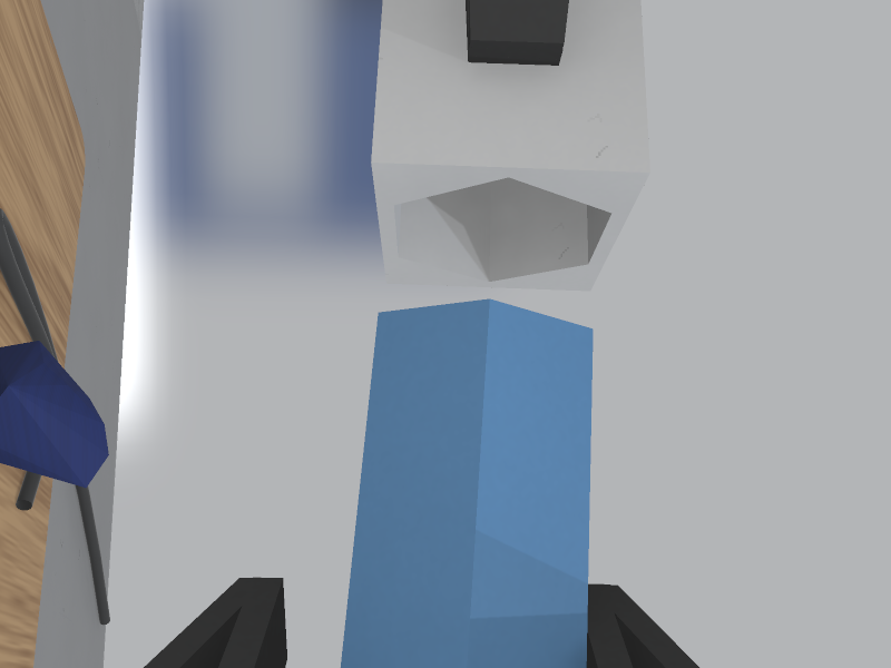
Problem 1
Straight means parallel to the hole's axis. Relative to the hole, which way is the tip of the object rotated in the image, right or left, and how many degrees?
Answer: Right, 2.4 degrees

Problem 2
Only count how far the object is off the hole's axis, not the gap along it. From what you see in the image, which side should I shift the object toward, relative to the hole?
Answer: The right

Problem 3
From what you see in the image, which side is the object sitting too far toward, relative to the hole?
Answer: The left

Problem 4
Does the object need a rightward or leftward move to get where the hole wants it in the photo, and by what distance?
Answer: Rightward, 2 mm

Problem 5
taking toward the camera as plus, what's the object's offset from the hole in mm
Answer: +7 mm

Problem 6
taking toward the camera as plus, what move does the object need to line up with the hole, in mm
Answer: -7 mm
